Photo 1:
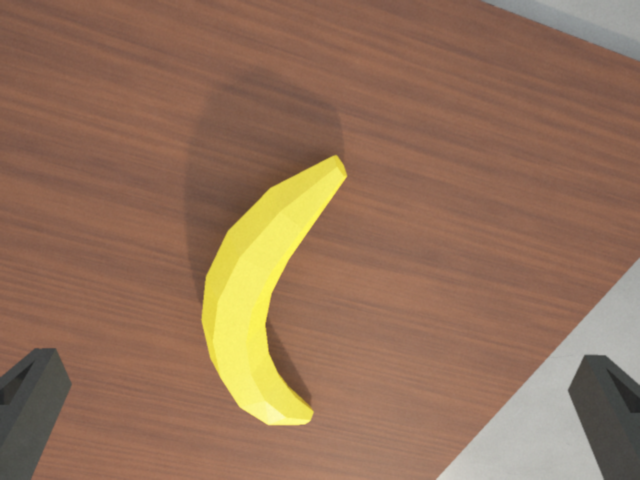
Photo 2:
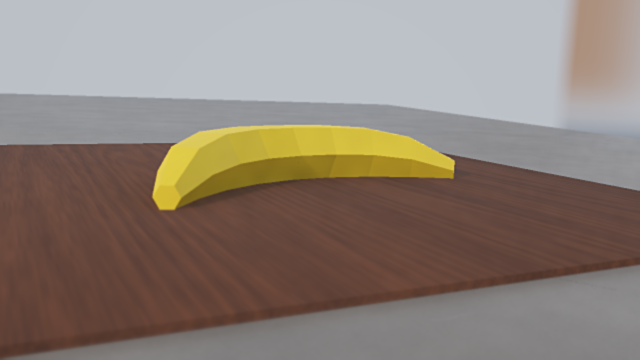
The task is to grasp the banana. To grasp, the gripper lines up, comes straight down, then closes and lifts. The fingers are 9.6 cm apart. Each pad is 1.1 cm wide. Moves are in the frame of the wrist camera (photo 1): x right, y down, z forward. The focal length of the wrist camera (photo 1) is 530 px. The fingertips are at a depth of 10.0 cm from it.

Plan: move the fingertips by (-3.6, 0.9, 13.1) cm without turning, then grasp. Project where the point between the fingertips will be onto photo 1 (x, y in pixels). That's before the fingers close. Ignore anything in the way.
(237, 316)

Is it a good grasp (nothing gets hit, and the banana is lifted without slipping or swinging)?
Yes.
